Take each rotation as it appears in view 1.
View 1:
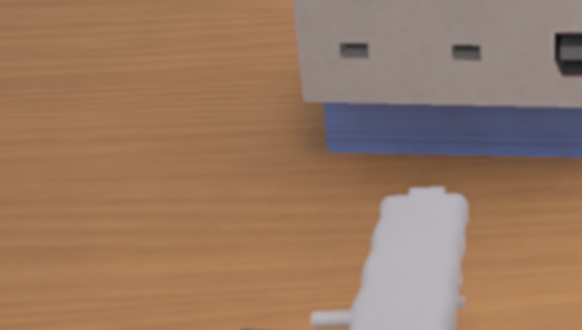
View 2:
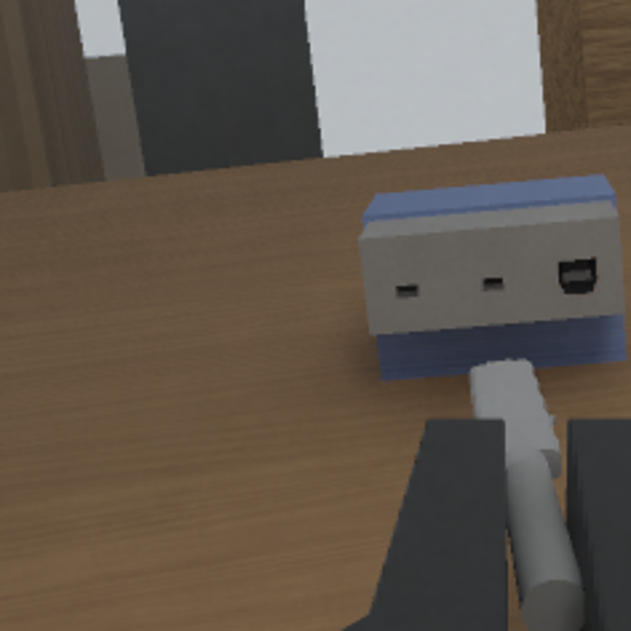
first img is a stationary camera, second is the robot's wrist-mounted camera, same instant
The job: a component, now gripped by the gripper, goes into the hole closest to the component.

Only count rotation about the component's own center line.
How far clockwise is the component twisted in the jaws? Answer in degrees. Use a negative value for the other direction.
-7
